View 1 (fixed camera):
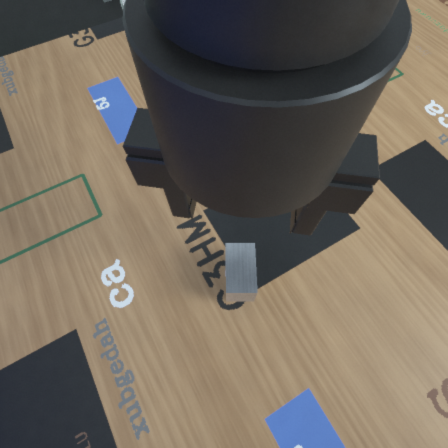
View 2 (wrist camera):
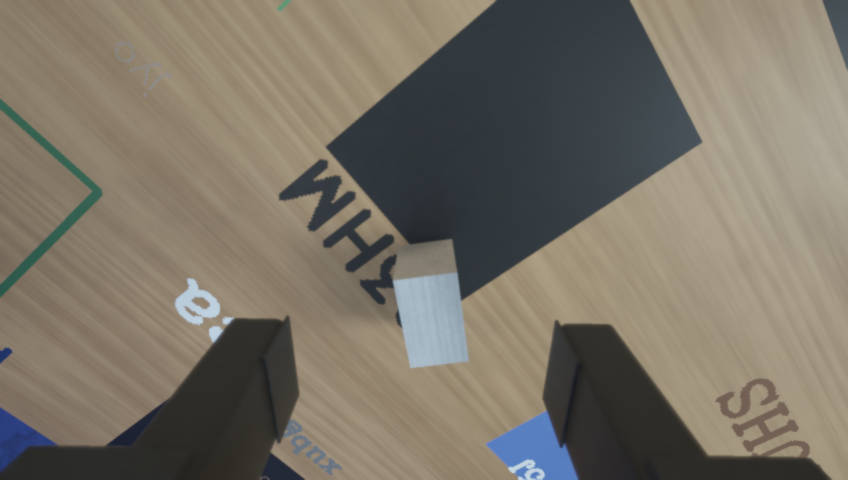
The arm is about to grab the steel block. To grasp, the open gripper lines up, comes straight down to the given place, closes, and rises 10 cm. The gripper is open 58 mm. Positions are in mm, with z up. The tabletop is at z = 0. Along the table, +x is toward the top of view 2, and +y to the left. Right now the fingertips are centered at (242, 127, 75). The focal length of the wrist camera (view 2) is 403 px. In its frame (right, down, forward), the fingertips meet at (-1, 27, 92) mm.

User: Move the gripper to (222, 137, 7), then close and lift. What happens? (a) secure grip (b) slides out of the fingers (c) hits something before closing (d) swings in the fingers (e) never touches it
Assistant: a

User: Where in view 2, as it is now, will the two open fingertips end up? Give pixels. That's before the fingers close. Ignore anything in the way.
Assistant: (328, 287) and (471, 289)

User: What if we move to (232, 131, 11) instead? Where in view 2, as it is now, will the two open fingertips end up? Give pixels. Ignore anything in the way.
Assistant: (338, 269) and (489, 271)

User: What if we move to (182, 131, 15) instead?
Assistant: (346, 379) and (483, 381)

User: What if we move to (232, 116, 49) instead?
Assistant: (363, 325) and (557, 328)

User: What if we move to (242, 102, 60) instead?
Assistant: (408, 319) and (628, 323)

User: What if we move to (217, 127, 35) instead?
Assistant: (339, 337) and (506, 340)

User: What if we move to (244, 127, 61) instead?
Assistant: (310, 315) and (533, 318)

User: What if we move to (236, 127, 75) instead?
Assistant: (298, 377) and (545, 381)
